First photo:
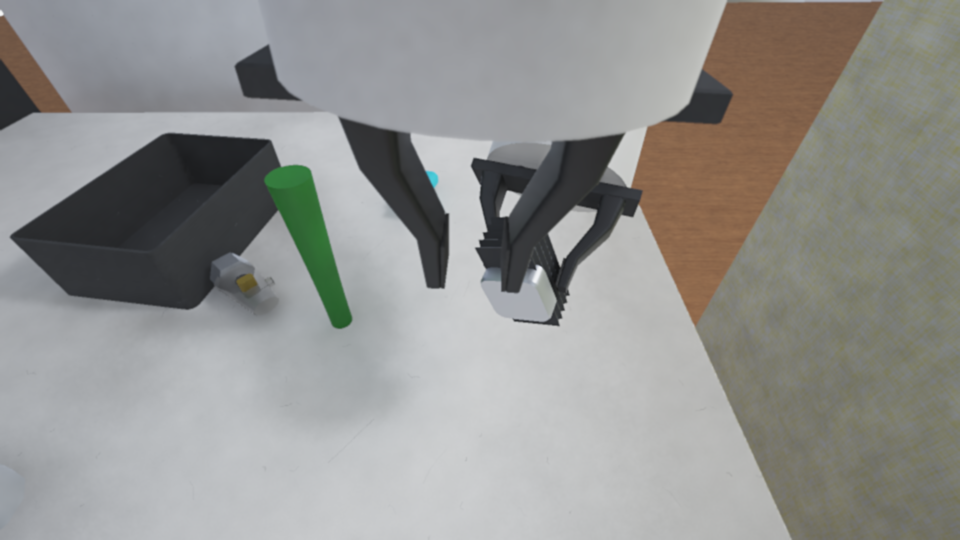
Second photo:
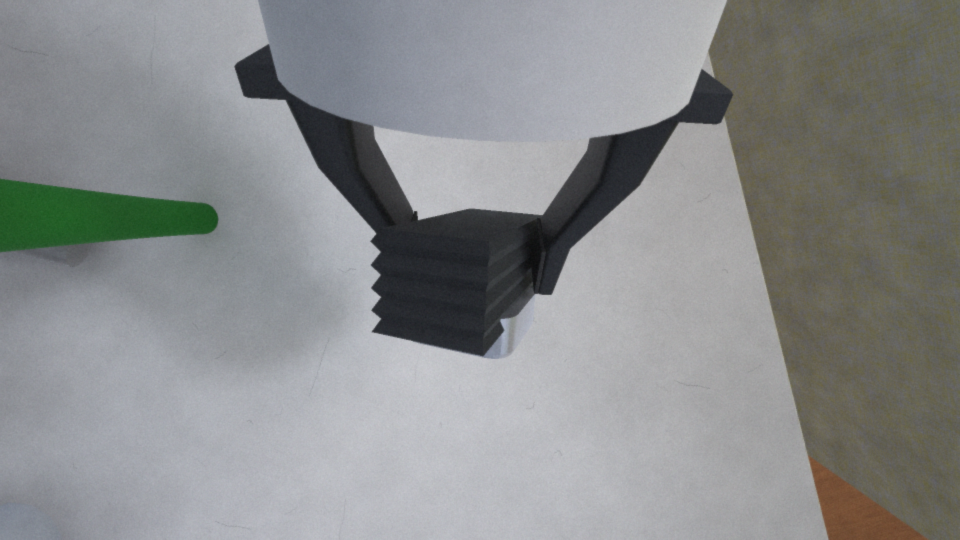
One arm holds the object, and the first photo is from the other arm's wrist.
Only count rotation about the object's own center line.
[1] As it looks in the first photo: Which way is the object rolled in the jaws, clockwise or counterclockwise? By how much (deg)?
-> counterclockwise, 20°
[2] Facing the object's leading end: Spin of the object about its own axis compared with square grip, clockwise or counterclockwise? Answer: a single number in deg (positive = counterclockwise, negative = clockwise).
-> 20
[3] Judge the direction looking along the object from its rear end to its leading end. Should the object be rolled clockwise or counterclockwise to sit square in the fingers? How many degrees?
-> counterclockwise, 20°
